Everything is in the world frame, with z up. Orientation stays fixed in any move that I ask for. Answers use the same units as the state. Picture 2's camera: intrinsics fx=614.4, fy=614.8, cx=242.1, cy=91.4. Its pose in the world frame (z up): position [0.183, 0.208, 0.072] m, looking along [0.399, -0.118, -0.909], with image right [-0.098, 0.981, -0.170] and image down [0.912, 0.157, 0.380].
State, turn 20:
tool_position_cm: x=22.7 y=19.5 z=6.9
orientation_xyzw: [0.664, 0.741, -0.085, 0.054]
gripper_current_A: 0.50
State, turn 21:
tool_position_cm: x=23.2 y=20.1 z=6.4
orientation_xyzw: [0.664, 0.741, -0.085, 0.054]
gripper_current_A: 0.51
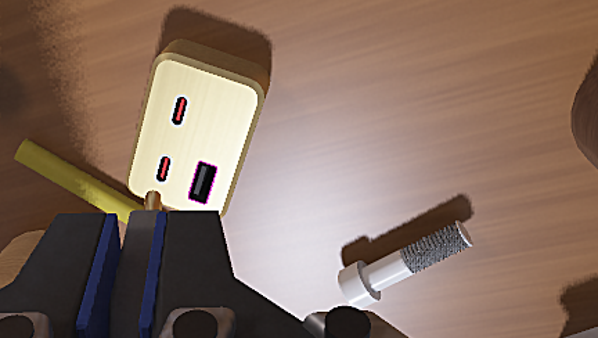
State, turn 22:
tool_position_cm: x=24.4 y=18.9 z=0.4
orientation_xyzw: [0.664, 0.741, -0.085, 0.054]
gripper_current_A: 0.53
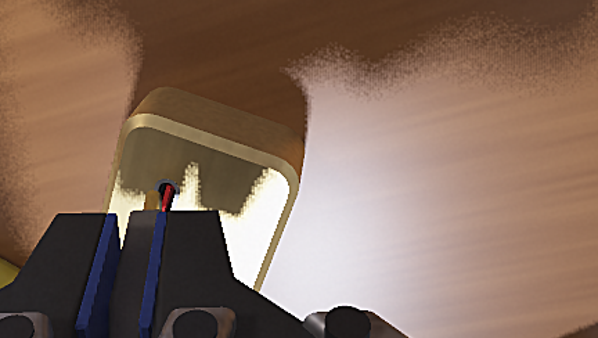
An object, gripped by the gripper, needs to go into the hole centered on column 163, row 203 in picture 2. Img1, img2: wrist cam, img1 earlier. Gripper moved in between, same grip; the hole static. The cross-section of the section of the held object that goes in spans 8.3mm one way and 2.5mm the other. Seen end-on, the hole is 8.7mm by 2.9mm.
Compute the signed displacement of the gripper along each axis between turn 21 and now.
x=1.2 y=-1.2 z=-6.0

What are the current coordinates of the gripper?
x=24.4 y=18.9 z=0.4
